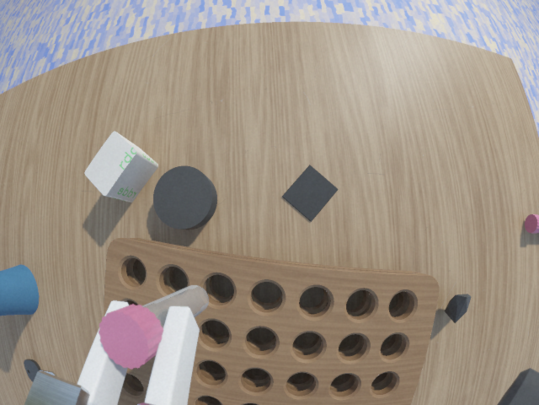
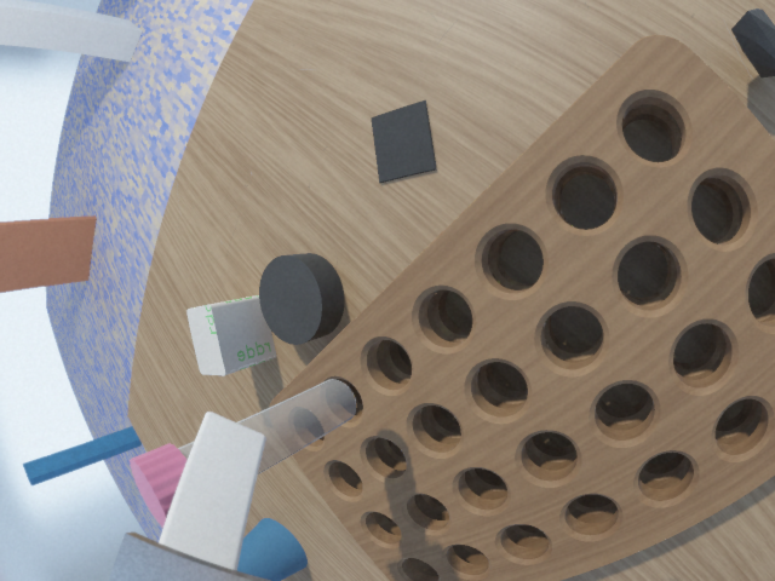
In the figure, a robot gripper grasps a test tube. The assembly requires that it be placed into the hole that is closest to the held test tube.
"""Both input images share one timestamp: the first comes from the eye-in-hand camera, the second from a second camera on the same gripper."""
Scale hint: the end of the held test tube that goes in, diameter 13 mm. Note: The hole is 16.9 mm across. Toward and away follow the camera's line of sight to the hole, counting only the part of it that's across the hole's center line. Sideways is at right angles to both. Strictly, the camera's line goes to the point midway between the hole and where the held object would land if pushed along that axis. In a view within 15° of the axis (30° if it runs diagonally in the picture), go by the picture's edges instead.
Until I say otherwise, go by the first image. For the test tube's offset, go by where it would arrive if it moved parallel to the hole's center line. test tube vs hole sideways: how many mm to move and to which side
6.4 mm, right
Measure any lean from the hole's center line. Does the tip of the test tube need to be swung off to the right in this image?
No.
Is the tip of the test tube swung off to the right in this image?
Yes.
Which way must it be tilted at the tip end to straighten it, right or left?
left
